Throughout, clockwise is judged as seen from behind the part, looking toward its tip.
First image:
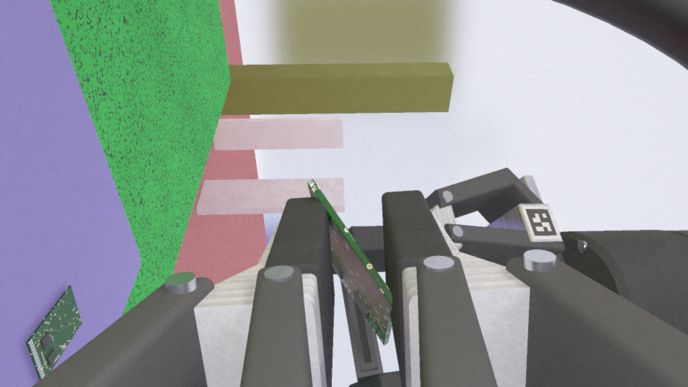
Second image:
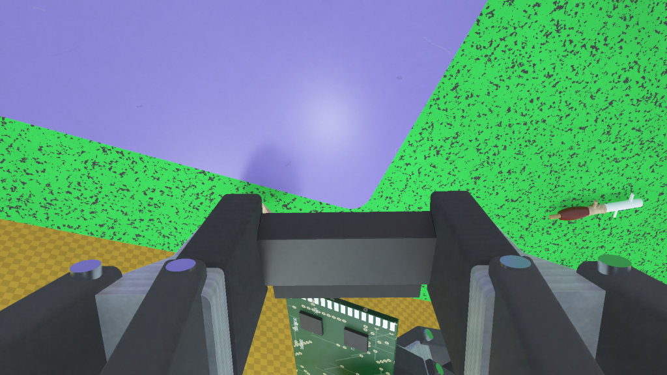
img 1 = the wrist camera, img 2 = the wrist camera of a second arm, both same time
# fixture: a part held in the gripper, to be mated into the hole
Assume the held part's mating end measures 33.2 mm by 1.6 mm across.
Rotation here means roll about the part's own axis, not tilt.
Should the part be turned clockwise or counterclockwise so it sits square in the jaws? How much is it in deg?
30° clockwise
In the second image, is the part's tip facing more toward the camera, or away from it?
Toward
